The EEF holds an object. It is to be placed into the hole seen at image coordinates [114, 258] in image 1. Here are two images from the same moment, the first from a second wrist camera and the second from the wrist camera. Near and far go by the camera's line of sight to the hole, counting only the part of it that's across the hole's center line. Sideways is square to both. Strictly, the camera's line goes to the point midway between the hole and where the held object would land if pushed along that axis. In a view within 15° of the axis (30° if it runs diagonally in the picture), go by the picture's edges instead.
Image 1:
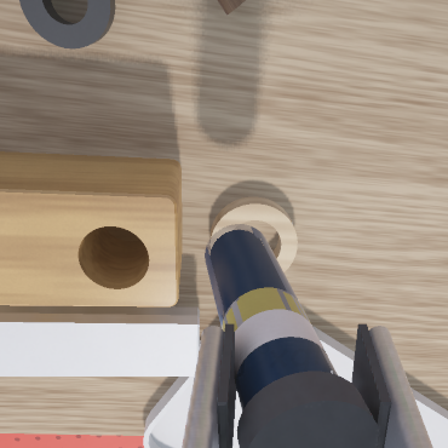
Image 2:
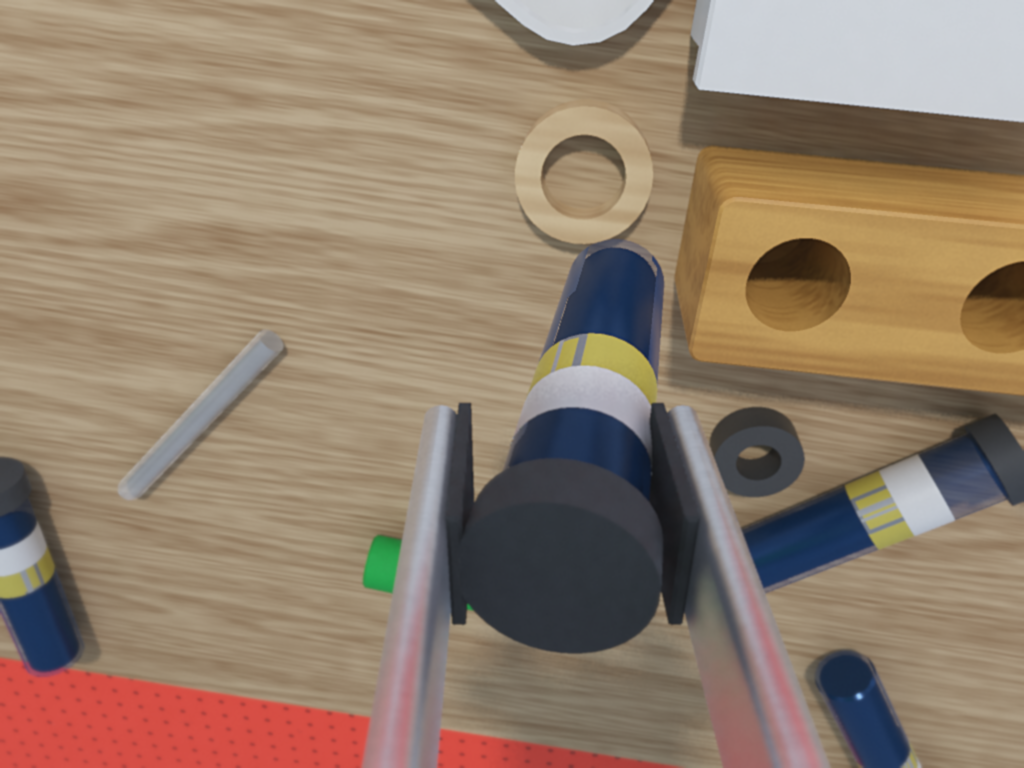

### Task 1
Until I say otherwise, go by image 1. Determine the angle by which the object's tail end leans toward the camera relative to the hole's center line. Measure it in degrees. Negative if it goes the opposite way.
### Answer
1
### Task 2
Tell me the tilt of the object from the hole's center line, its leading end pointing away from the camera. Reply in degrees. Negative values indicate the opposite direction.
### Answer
1
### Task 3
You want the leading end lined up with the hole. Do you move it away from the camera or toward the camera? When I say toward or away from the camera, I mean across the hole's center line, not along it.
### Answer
away
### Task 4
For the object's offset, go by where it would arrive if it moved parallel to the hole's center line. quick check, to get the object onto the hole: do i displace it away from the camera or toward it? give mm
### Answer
away from the camera, 8 mm
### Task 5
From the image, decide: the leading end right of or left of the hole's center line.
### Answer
right
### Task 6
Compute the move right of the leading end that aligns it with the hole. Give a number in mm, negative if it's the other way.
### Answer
-40
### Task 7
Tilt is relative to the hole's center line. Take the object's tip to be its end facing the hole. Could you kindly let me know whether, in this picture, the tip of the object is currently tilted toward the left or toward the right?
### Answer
The tip is tilted toward the left.
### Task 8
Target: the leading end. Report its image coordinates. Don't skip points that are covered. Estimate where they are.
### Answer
(237, 253)
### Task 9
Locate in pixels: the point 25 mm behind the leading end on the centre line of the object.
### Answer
(250, 288)
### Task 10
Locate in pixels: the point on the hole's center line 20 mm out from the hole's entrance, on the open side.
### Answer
(104, 287)
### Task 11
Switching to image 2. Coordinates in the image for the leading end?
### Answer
(615, 283)
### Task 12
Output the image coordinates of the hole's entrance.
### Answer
(797, 286)
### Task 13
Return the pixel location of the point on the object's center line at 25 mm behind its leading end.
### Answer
(605, 333)
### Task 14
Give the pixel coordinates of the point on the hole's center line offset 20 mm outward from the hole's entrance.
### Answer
(819, 326)
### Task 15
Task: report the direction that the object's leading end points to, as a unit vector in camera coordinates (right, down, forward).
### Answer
[0.19, -0.52, 0.83]
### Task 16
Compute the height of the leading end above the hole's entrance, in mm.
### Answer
1
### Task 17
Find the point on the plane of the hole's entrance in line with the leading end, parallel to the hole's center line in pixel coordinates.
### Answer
(615, 281)
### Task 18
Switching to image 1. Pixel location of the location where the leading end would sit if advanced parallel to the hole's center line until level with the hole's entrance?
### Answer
(236, 252)
